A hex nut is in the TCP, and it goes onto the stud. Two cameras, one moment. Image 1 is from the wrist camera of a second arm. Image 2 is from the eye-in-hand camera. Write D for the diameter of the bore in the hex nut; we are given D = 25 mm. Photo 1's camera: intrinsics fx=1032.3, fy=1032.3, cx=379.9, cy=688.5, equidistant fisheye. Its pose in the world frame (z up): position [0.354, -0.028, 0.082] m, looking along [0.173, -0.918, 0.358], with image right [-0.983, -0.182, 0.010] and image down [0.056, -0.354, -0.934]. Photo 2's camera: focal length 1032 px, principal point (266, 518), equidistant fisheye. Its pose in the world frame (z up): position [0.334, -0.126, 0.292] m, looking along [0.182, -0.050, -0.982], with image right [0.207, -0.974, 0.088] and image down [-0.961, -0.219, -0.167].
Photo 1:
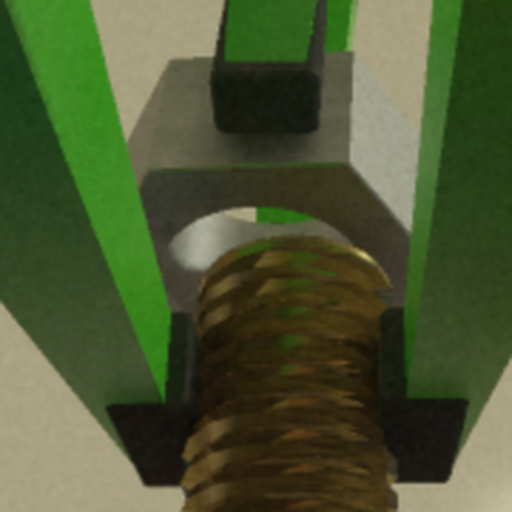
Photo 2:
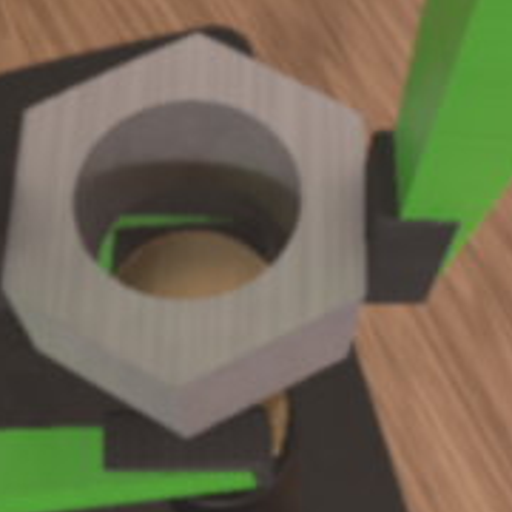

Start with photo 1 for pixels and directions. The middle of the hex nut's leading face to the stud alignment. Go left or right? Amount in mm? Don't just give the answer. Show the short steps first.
Leading end at (262, 276), stud at (295, 290)
Gap along the axis ≈ 2.9 mm
Pushed straight on, it lands at (261, 294)
Its miss has a component of 33.4 px left
Scale that way ≈ 8.28 px/mm
Offset = 33.4 / 8.28 = 4.0 mm
Final answer: right, 4.0 mm

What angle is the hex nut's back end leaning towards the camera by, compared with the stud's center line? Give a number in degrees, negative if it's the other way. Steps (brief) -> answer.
Leading end at (262, 276)
20 mm back along its center line: (273, 165)
If it were straight, that would be at (270, 161)
The difference has a component of 4.0 px away from the camera
At about 5.0 px/mm, that's 4.0 / 5.0 = 0.8 mm
Its back end leans asin(0.8 / 20) = 2° that way, so its leading end points towards the camera
Final answer: -2

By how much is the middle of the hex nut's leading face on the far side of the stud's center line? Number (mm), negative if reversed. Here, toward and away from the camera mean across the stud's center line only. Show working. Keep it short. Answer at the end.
Photo 1: leading end at (262, 276), stud at (295, 290)
Photo 2: leading end at (195, 270), stud at (191, 308)
Let g be the gap along the axis, d the offset away from photo 1's camera, and s the offset to the right in photo 1
s ≈ -4.0 mm
In photo 1 it looks 1.8 mm out along the axis: 0.8 g - 0.6 d - 0.01 s = 1.8
In photo 2 it looks 1.6 mm across the axis (right is positive): 0.99 d - 0.15 s = 1.6
Solving: g = 3.0 mm, d = 1.0 mm
Final answer: 1.0

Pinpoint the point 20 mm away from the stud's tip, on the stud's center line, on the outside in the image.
(300, 172)

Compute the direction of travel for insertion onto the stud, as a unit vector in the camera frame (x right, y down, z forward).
[0.01, 0.97, -0.25]

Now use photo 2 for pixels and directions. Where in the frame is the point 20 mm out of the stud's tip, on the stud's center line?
(174, 239)

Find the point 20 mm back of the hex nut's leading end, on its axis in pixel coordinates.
(186, 196)

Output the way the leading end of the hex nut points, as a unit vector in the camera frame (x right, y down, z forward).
[-0.02, 0.17, 0.98]

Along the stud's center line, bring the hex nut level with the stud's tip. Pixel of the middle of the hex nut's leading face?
(197, 279)
